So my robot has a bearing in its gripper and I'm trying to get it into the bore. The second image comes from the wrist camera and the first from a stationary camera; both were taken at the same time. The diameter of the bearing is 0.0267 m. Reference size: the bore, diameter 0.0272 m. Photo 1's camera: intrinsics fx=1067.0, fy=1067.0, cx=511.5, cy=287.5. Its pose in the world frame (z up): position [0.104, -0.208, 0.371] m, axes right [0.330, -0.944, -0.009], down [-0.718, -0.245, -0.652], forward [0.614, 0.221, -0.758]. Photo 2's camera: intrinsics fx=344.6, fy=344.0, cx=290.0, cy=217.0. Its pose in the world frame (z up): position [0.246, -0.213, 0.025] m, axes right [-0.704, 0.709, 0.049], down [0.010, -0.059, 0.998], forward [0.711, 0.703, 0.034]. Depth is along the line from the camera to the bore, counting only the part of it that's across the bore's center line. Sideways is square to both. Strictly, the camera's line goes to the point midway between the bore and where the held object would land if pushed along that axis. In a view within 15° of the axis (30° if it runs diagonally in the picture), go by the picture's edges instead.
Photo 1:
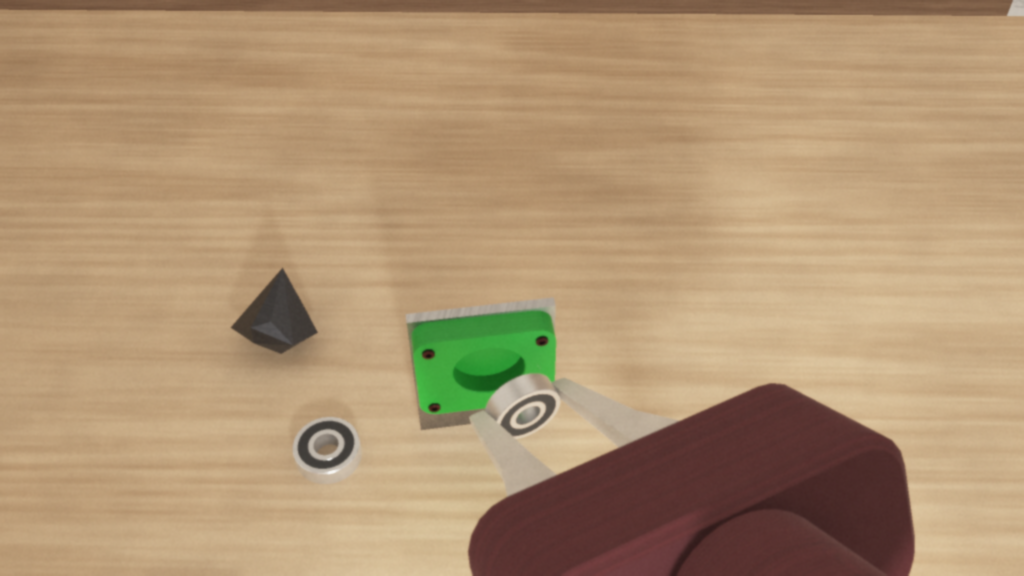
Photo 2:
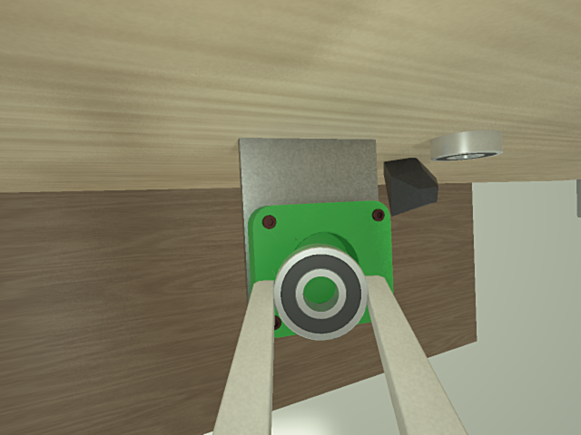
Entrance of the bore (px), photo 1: (489, 371)
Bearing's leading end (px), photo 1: (518, 398)
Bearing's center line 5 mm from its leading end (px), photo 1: (524, 409)
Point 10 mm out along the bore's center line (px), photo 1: (492, 392)
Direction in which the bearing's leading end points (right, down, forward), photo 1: [-0.44, -0.67, 0.59]
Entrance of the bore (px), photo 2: (325, 270)
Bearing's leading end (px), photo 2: (318, 287)
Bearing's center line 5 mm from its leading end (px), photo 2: (320, 291)
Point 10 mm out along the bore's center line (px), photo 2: (337, 275)
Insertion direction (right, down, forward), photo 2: [-0.30, -0.02, 0.95]
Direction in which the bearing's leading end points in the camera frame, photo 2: [0.01, -0.04, 1.00]
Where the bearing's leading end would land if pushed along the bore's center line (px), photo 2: (302, 277)
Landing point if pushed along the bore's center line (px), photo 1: (512, 365)
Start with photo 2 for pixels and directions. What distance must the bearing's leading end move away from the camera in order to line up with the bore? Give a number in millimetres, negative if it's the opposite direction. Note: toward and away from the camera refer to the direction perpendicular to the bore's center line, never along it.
7
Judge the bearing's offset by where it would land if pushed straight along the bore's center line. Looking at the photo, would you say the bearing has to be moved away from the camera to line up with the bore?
Yes
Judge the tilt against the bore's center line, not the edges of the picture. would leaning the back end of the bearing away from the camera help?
yes
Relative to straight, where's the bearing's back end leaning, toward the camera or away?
It's leaning toward the camera.
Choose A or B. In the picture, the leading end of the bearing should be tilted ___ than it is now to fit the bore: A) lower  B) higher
A
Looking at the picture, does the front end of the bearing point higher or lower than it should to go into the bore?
higher
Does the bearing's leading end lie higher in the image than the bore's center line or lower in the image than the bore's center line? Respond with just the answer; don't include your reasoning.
Lower
